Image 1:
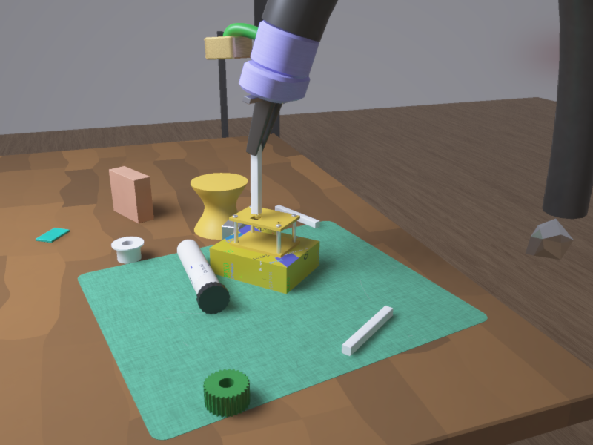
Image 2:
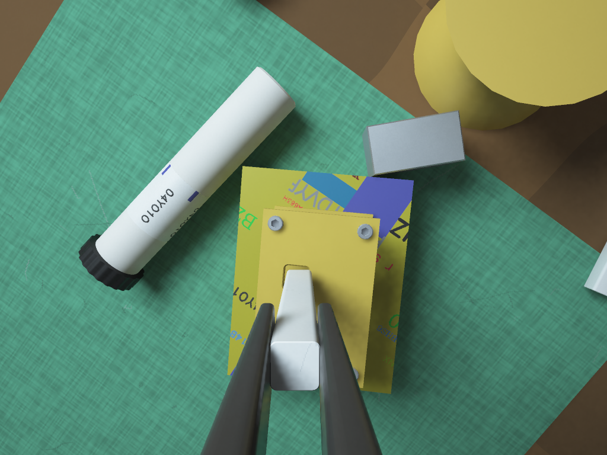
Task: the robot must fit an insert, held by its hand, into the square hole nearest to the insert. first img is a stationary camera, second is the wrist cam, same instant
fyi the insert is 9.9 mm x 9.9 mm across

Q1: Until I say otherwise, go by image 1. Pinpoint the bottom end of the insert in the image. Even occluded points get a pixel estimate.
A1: [256, 213]
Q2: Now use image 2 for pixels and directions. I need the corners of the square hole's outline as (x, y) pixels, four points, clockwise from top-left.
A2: [284, 265], [309, 267], [307, 291], [282, 289]
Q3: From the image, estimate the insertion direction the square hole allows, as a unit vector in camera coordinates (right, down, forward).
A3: [0.07, -0.08, 0.99]
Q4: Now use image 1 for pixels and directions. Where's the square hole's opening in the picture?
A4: [255, 217]
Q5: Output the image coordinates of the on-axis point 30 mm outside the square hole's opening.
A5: [255, 193]
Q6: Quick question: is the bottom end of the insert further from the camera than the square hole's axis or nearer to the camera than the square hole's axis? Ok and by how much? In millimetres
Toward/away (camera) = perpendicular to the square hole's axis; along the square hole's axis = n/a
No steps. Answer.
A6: 1.3 mm further
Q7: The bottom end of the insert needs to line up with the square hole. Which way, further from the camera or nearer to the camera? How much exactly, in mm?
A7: 1.3 mm nearer
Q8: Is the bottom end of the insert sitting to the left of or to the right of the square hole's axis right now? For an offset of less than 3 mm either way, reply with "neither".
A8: neither
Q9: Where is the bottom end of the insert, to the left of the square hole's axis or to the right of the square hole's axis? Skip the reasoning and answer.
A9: right
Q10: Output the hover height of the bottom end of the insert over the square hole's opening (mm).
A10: 5.2
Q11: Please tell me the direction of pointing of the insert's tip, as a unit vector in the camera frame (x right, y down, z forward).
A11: [-0.01, 0.95, 0.31]
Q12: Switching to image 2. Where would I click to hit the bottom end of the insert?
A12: [299, 282]
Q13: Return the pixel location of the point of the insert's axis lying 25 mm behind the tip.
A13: [298, 295]
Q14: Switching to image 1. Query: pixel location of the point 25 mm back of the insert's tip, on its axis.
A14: [256, 192]
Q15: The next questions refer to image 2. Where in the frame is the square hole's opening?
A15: [296, 278]
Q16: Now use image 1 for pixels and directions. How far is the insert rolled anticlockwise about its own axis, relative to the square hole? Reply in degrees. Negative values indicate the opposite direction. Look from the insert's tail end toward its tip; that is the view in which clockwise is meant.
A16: 5
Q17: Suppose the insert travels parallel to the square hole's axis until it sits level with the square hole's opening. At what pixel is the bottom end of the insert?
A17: [256, 217]
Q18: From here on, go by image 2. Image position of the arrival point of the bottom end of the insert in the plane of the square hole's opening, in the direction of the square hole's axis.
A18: [300, 279]
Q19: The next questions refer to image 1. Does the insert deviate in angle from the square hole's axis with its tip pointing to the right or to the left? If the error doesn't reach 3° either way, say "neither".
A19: neither
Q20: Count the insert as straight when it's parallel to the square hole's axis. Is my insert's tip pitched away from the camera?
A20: No.
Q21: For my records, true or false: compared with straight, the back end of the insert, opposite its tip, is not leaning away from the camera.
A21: False
